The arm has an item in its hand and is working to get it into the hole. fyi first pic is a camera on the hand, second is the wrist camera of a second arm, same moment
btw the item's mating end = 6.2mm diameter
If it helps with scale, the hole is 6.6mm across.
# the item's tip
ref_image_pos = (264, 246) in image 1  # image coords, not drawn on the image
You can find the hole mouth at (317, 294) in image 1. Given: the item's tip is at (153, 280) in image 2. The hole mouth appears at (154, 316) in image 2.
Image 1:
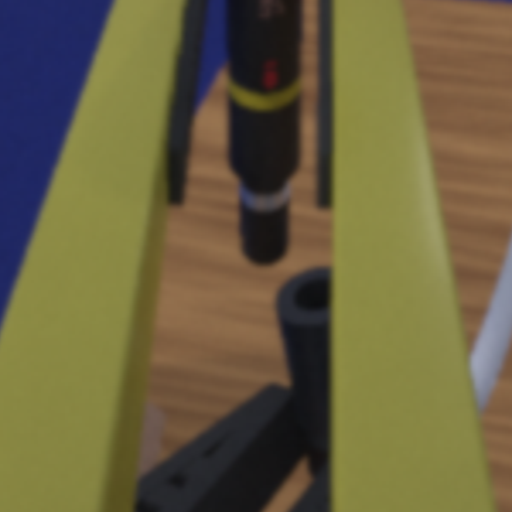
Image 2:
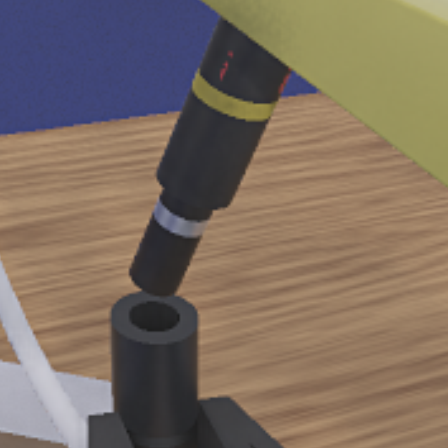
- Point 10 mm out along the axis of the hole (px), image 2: (153, 252)
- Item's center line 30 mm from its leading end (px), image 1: (264, 57)
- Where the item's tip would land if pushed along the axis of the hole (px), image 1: (279, 321)
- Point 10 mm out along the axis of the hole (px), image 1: (303, 222)
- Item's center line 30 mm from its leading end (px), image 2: (243, 70)
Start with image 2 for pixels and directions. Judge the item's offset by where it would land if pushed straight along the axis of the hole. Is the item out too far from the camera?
No
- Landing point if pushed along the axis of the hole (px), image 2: (153, 346)
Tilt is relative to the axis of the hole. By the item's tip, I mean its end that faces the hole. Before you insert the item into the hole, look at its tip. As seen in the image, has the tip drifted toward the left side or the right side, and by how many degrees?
The left side, 19.1 degrees
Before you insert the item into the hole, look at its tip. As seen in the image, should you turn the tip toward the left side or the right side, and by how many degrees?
The right side, 19.1 degrees
